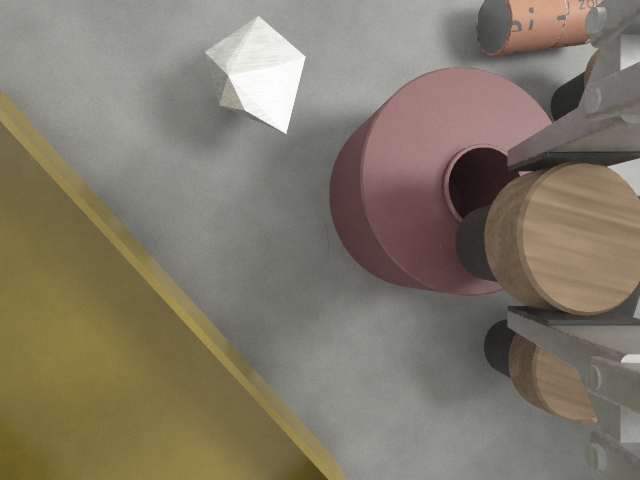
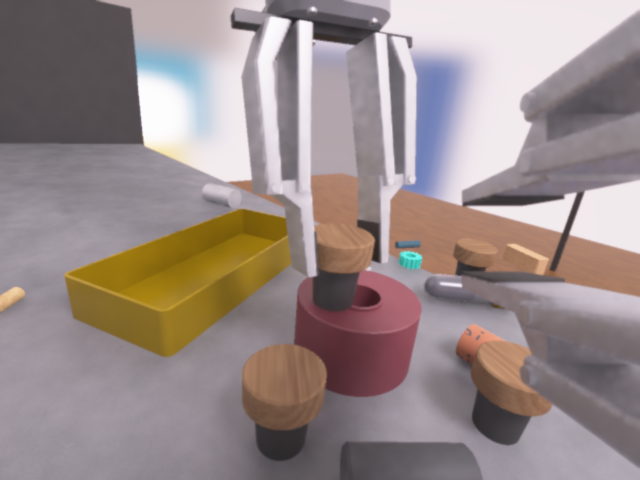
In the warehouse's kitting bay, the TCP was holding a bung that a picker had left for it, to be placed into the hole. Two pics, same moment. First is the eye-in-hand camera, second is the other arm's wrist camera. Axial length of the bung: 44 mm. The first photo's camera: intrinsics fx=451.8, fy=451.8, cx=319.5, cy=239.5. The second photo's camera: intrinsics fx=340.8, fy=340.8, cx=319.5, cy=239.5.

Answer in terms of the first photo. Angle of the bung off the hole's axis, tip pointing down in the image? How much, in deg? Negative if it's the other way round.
0

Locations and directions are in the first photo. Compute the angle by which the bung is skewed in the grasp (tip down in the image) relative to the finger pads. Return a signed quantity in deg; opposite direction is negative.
3

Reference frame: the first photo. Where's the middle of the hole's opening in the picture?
(486, 187)

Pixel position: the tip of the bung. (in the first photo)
(488, 243)

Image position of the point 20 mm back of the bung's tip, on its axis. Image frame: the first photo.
(526, 241)

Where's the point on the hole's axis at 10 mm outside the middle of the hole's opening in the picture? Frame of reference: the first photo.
(503, 183)

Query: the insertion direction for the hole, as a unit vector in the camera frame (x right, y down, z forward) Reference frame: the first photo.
[-0.21, 0.04, 0.98]

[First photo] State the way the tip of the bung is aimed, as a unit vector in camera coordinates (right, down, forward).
[-0.21, 0.04, 0.98]

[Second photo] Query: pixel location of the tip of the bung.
(332, 300)

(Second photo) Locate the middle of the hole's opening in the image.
(358, 295)

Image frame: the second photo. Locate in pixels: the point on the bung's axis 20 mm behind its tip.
(336, 271)

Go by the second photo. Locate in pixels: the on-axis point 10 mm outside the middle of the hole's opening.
(360, 281)

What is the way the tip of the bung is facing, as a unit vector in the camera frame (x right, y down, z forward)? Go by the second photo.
[-0.09, 0.93, 0.36]

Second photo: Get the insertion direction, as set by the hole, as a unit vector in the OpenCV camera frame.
[-0.08, 0.93, 0.36]

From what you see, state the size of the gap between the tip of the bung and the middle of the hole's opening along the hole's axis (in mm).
0.2

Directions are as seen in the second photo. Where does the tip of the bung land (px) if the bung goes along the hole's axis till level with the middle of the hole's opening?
(332, 300)

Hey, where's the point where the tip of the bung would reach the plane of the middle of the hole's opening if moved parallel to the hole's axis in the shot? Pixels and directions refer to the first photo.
(488, 243)

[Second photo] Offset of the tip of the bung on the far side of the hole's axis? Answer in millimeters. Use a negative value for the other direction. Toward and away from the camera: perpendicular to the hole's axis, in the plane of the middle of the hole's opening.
-11.2

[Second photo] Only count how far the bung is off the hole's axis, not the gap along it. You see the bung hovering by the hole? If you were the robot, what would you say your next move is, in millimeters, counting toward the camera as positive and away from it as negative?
-11.2 mm
